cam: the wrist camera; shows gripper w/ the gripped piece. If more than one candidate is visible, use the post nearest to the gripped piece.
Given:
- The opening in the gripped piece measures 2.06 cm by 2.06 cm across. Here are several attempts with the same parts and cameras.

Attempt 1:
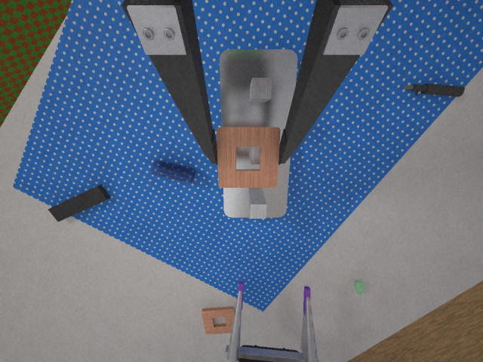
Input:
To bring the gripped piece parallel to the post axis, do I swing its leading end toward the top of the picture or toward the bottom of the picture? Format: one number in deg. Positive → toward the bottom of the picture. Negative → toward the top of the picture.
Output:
0
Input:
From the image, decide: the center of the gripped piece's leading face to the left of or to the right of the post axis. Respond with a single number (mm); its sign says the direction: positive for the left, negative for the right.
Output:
11.3
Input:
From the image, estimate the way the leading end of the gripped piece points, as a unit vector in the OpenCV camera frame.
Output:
[0.00, -0.30, 0.95]

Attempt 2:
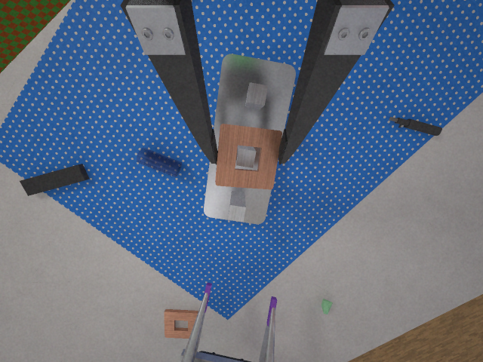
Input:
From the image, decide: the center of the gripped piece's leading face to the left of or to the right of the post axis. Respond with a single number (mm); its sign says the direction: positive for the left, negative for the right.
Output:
-0.6
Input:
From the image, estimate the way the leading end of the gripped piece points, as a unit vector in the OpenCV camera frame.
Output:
[-0.14, -0.28, 0.95]

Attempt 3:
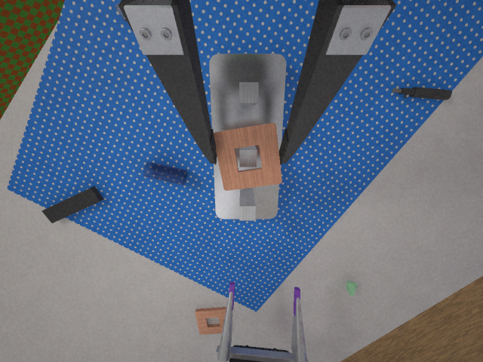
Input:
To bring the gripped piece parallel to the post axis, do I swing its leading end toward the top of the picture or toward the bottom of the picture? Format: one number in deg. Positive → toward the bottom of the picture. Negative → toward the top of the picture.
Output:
1
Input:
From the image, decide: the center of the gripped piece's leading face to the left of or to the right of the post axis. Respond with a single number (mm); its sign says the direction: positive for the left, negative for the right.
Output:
0.0
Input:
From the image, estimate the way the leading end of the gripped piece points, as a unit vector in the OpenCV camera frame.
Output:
[0.05, -0.32, 0.95]

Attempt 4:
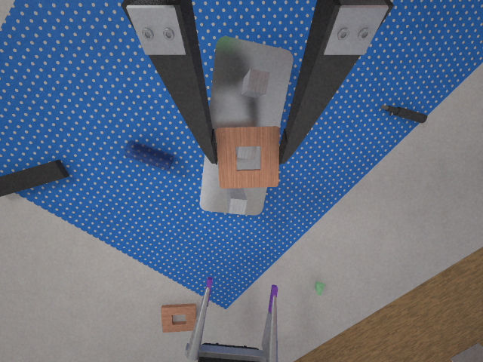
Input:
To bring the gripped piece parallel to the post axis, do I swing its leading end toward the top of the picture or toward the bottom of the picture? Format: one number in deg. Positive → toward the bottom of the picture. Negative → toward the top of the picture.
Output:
-1
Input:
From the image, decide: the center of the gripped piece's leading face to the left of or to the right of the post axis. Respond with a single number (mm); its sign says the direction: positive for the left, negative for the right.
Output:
0.5
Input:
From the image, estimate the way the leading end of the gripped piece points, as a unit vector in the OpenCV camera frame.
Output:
[0.00, -0.31, 0.95]

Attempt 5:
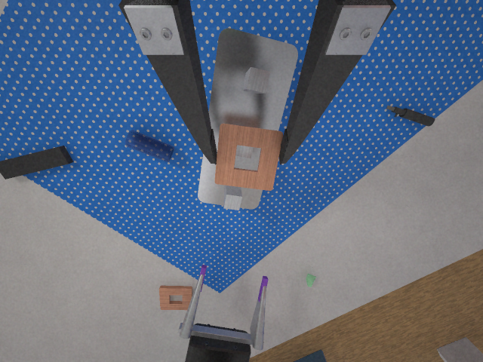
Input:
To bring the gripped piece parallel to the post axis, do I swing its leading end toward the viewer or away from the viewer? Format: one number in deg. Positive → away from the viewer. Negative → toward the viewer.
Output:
-6
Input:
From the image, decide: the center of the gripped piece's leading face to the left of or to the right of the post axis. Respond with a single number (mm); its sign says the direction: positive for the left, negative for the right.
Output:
-0.2
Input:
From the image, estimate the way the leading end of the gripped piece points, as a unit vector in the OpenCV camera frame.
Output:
[0.00, -0.31, 0.95]

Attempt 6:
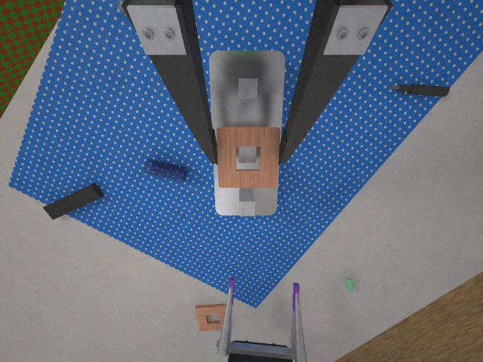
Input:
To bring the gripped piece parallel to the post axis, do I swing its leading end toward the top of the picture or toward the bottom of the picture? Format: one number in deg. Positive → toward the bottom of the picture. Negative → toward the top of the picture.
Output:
0
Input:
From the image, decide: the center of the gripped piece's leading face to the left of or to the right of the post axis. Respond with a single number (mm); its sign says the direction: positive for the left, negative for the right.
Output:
0.0
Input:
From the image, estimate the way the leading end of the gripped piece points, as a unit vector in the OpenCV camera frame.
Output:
[0.00, -0.31, 0.95]

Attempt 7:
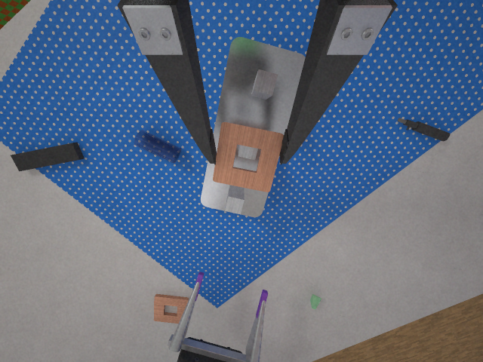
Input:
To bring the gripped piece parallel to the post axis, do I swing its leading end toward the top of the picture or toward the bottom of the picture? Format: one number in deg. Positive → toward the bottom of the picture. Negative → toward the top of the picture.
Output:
0
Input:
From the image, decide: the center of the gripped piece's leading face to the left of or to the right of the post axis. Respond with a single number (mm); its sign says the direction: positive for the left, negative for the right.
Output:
1.6
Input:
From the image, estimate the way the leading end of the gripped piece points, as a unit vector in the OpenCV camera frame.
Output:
[0.05, -0.31, 0.95]

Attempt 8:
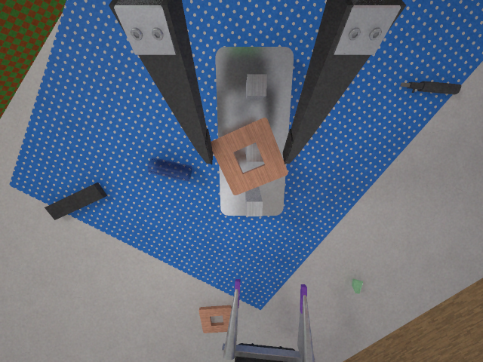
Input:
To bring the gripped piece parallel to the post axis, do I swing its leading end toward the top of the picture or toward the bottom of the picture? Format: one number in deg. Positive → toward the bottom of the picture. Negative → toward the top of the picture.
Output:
-1
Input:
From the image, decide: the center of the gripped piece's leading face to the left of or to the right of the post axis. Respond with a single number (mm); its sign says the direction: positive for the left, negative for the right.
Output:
6.1
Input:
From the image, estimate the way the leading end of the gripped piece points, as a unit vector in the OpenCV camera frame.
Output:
[0.05, -0.29, 0.95]
